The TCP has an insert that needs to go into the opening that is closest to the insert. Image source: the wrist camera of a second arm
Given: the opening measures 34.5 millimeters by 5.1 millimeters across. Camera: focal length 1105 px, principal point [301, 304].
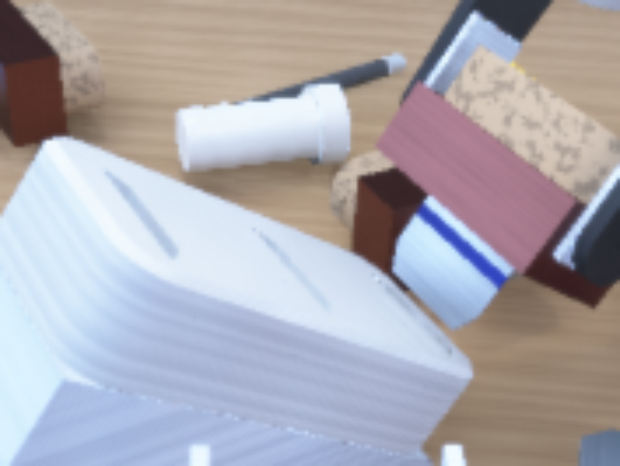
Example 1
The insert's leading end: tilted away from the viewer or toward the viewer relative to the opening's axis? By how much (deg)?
0°
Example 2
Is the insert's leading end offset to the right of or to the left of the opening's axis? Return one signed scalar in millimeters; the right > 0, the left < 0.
0.0
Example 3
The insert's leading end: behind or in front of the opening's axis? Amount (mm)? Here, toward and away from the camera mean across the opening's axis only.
Hard to tell from this view: probably between 13.0 mm in front and 3.0 mm behind. A closer look or another angle would help.
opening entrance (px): [415, 315]
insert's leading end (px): [425, 301]
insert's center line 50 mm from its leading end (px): [550, 128]
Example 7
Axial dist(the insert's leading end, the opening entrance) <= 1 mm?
no
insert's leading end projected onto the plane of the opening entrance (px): [415, 315]
